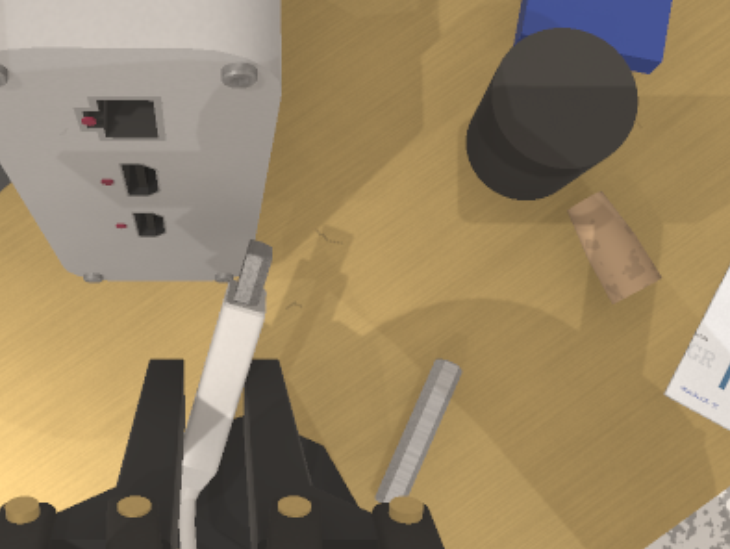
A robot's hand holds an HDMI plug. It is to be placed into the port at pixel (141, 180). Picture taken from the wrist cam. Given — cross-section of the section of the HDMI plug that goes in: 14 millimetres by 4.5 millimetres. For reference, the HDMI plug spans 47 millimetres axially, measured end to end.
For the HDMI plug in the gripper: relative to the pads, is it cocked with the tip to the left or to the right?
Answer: right

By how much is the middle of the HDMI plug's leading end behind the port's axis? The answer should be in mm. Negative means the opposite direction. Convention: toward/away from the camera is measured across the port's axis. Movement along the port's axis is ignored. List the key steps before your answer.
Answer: Tip at (261, 248), port at (141, 180)
Gap along the axis ≈ 5.2 mm
Pushed straight in, it lands at (260, 220)
Its miss has a component of 39.2 px away from the viewer
Scale that way ≈ 1.88 px/mm
Offset = 39.2 / 1.88 = 20.9 mm
=> 20.9

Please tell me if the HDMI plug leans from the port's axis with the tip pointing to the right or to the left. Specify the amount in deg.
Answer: right, 15°

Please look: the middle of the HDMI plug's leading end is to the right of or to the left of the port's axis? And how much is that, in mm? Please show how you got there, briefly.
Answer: Tip at (261, 248), port at (141, 180)
Gap along the axis ≈ 5.2 mm
Pushed straight in, it lands at (260, 220)
Its miss has a component of 119.3 px to the right
Scale that way ≈ 5.88 px/mm
Offset = 119.3 / 5.88 = 20.3 mm
=> right, 20.3 mm

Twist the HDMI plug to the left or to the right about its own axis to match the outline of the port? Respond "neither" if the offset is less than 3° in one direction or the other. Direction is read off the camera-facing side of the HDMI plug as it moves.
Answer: neither

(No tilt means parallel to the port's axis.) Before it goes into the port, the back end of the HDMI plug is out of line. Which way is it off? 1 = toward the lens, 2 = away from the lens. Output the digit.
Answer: 2

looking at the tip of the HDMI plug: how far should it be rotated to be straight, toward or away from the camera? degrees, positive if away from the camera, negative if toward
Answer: +27°

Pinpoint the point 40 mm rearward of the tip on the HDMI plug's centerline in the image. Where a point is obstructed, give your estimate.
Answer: (202, 444)

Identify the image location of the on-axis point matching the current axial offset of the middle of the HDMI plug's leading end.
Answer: (140, 212)
